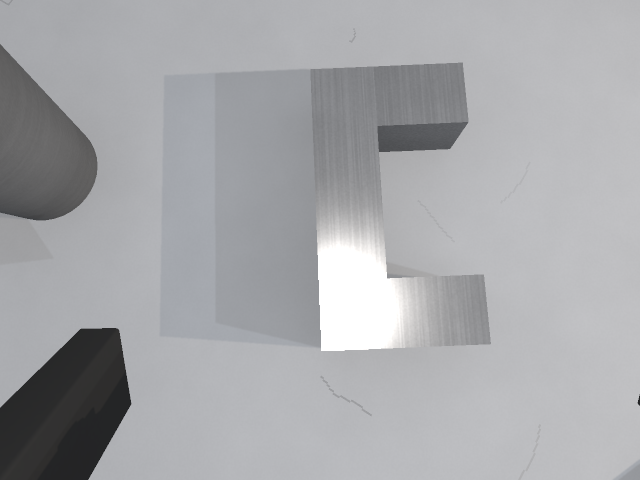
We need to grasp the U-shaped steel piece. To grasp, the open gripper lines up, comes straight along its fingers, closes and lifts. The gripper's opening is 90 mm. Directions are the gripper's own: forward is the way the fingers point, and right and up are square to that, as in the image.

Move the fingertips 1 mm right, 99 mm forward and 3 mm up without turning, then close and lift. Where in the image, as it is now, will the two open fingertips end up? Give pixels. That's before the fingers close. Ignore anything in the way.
[229, 201] and [480, 199]

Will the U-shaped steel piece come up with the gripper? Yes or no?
Yes
